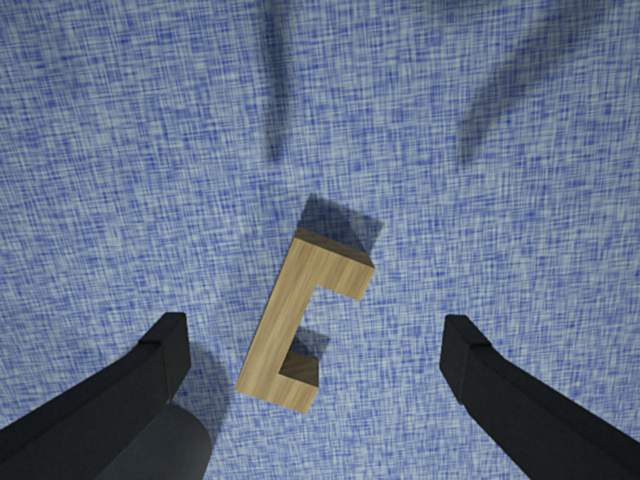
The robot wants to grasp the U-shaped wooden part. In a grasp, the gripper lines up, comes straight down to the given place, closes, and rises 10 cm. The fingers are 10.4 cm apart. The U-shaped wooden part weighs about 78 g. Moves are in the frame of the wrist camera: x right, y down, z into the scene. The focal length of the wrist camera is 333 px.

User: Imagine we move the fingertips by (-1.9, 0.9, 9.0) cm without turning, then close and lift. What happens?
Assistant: It's held firmly, and lifts cleanly.

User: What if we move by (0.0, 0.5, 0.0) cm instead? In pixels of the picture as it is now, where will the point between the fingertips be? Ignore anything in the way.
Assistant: (315, 354)

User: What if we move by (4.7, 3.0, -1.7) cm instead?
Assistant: (444, 439)

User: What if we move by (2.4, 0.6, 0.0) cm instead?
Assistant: (373, 356)
